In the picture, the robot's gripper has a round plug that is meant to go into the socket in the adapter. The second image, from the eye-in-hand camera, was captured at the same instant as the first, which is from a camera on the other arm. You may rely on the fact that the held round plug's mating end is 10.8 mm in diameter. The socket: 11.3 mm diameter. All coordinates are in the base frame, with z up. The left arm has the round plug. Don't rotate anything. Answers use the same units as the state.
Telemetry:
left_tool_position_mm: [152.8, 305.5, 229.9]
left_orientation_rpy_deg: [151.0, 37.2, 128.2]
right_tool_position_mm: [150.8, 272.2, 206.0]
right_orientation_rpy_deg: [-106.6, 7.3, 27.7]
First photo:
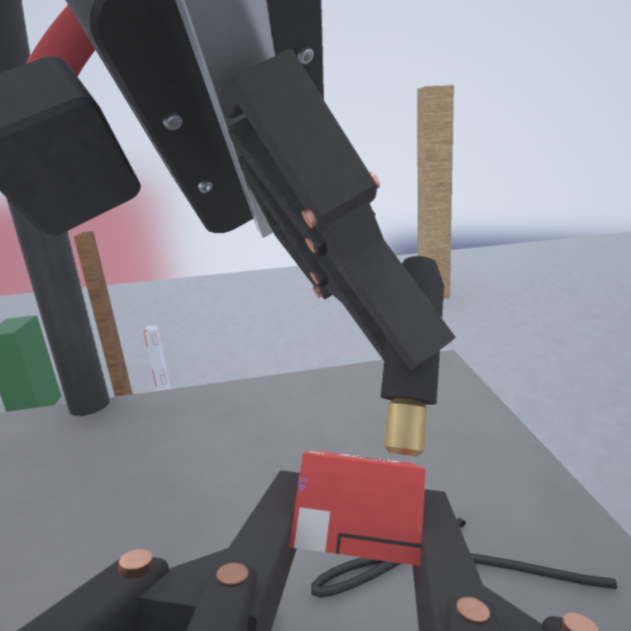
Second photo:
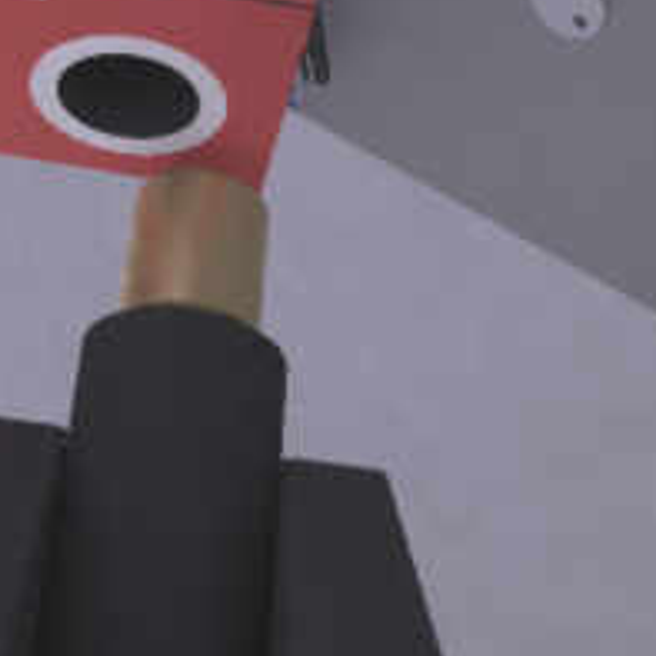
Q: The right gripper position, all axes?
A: [150.8, 272.2, 206.0]

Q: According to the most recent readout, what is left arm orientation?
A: [151.0, 37.2, 128.2]
